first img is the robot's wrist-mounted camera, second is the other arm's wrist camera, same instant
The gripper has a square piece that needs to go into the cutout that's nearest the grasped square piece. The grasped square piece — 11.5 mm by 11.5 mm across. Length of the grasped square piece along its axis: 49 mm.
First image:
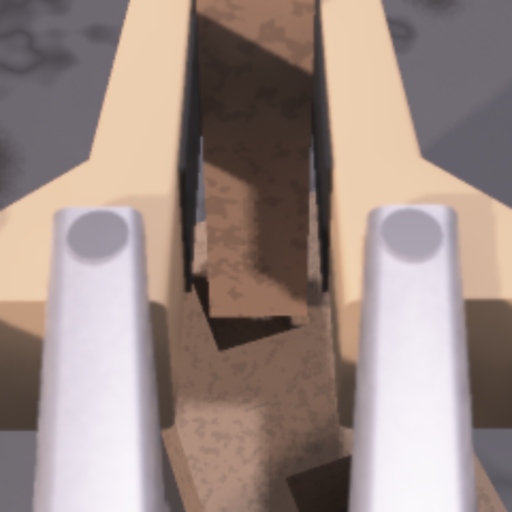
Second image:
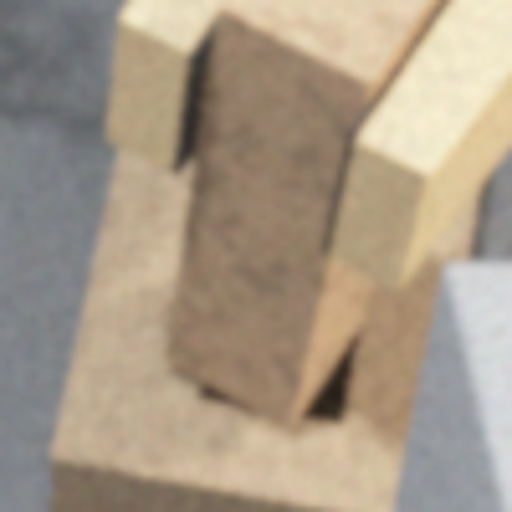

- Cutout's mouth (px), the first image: (249, 298)
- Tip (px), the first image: (258, 276)
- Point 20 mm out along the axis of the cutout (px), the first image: (252, 181)
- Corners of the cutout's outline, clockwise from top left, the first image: (189, 274), (276, 249), (311, 323), (219, 352)
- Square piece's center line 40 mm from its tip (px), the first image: (255, 20)
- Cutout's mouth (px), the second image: (281, 349)
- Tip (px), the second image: (262, 341)
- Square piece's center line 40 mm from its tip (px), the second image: (320, 60)
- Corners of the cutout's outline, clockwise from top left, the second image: (220, 276), (365, 301), (343, 425), (196, 399)
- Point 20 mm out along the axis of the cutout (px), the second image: (301, 219)
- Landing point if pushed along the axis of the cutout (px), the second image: (260, 356)
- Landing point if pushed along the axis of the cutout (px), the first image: (257, 289)
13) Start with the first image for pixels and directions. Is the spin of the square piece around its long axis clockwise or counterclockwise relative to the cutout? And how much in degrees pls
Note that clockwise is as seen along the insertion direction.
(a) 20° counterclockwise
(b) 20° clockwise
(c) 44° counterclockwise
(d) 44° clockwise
b
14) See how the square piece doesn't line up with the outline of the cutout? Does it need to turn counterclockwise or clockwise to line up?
counterclockwise
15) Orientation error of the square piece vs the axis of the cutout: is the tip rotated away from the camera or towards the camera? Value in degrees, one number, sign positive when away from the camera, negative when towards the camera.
1
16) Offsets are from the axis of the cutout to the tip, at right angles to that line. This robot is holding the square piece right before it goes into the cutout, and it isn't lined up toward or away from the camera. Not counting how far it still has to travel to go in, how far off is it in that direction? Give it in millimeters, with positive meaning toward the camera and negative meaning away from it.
-1.4 mm
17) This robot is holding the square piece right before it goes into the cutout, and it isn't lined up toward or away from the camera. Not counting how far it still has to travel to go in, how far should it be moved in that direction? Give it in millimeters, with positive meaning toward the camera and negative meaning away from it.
+1.4 mm
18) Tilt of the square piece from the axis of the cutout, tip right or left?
Right
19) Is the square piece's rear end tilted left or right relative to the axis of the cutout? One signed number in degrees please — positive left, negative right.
2
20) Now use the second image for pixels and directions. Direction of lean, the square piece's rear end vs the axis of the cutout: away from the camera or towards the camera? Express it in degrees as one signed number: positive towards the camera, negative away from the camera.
0
